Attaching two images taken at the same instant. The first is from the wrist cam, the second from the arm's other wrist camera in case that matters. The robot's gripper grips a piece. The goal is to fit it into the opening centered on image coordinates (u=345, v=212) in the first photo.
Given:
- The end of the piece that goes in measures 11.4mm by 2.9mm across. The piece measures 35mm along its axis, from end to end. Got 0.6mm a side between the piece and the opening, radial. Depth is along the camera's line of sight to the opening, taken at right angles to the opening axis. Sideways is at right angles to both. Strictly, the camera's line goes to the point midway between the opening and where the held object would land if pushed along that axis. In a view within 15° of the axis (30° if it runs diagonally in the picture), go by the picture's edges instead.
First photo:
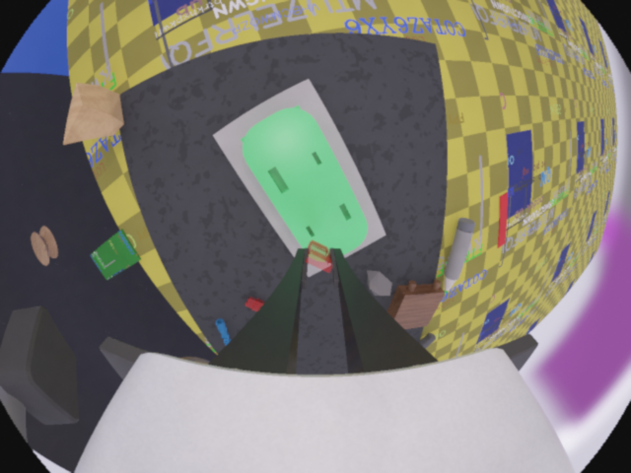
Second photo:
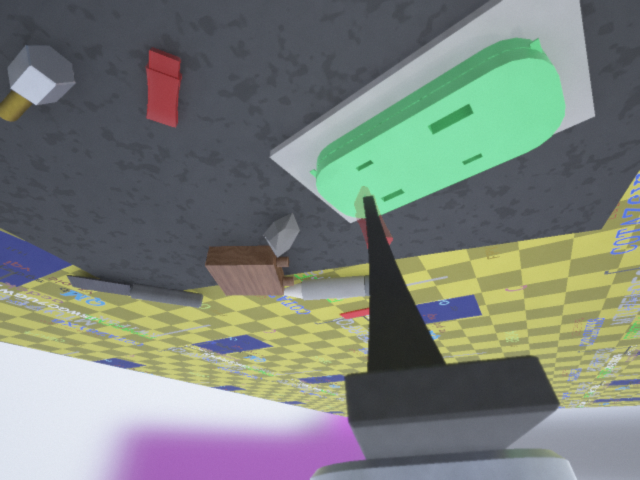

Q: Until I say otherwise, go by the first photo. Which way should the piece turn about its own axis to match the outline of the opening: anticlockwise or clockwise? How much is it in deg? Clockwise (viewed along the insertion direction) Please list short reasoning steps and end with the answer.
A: Across its leading end, its midline runs from (311, 241) to (326, 248)
Matched to the opening, that would run from (314, 238) to (322, 251)
So it's rolled about 34° anticlockwise
Final answer: 34° clockwise

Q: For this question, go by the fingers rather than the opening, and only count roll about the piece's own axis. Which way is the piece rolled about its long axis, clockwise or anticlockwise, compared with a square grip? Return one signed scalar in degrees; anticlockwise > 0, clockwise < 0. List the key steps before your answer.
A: Across its leading end, its midline runs from (311, 241) to (326, 248)
Square in the fingers, that would run from (310, 245) to (326, 245)
So it's rolled about 26° clockwise
Final answer: -26

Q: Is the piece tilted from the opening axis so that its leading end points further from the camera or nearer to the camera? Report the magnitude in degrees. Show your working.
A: If it were straight, the piece would be seen about 29° from end-on
It's seen about 16° from end-on
Its back end leans 29 - 16 = 13° nearer to the camera, so its leading end points further from the camera
Final answer: 13° further

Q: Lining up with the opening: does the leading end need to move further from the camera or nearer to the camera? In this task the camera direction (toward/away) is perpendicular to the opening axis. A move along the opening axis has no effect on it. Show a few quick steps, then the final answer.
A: The first photo: leading end at (318, 245), opening at (345, 212)
The second photo: leading end at (360, 195), opening at (392, 195)
Let g be the gap along the axis, d the offset away from the first photo's camera, and s the offset to the right in the first photo
s ≈ -26.4 mm
In the first photo it looks 6.0 mm out along the axis: 0.41 g + 0.89 d + 0.19 s = 6.0
In the second photo it looks -2.6 mm out along the axis: 0.77 g + 0.24 d + 0.59 s = -2.6
Solving: g = 15.2 mm, d = 5.4 mm
Final answer: Nearer

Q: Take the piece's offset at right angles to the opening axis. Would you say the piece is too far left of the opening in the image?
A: Yes
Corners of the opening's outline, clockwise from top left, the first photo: (338, 206), (344, 203), (351, 217), (346, 220)
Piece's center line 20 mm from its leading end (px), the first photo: (319, 254)
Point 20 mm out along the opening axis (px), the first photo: (353, 222)
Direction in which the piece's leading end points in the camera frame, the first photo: [0.00, -0.23, 0.97]
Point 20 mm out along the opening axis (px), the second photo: (396, 225)
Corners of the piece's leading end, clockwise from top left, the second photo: (361, 185), (367, 186), (359, 204), (353, 203)
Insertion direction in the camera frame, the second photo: [0.01, -0.84, 0.55]
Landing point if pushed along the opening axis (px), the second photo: (358, 171)
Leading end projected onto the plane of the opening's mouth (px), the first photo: (315, 235)
